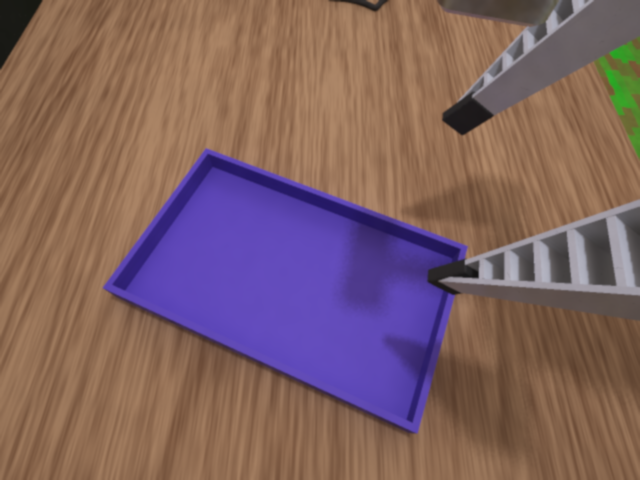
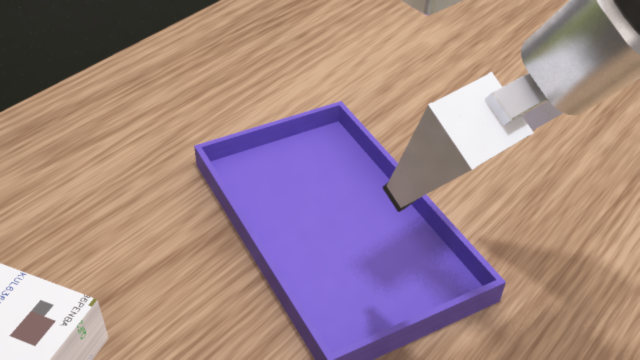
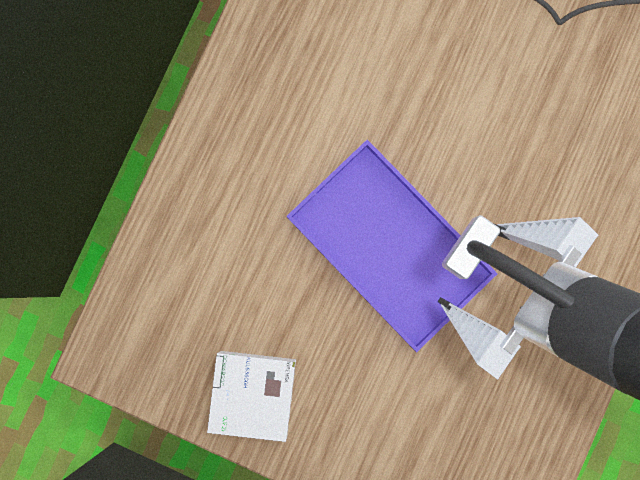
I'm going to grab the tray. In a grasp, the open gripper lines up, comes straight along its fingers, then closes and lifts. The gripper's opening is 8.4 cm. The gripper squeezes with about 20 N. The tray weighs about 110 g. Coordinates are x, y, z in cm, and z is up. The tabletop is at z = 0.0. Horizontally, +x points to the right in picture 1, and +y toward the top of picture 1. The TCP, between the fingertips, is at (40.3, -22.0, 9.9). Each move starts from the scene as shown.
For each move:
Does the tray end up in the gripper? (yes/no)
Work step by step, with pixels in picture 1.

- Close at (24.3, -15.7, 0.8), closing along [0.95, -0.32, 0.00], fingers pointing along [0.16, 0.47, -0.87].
Open fingertips: (135, 172) and (235, 204)
Their height above the table: 0.8 cm
Way in: clear.
The fingers overlap it by 1.5 cm from their tips.
Width at the pads: 0.4 cm
Once gripped, the pads press on it head-on.
Weight: about 110 g
Center of mass: (294, 274)
The pads can hold that.
Answer: yes

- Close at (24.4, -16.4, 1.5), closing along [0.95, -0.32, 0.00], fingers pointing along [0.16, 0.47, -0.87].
Open fingertips: (130, 175) and (234, 208)
Their height above the table: 1.5 cm
Way in: clear.
The fingers overlap it by 0.9 cm from their tips.
Width at the pads: 0.4 cm
Once gripped, the pads press on it head-on.
Weight: about 110 g
Center of mass: (294, 274)
The pads can hold that.
Answer: yes

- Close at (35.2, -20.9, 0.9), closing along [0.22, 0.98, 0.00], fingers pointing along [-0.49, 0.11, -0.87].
Open fingertips: (315, 309) and (340, 202)
Their height above the table: 0.9 cm
Way in: clear.
The fingers overlap it by 1.5 cm from their tips.
Width at the pads: 0.8 cm
Once gripped, the pads press on it head-on.
Weight: about 110 g
Center of mass: (294, 274)
The pads can hold that.
Answer: yes

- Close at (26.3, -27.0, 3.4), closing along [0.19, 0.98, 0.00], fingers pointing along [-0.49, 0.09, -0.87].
Open fingertips: (143, 412) and (198, 262)
Their height above the table: 3.4 cm
Way in: clear.
Between the pads: nothing. They close 1.4 cm short of it.
Answer: no

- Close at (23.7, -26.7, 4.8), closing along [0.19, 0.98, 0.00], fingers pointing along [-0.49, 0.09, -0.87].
Open fingertips: (77, 404) and (147, 247)
Their height above the table: 4.8 cm
Way in: clear.
Between the pads: nothing. They close 3.0 cm short of it.
Answer: no
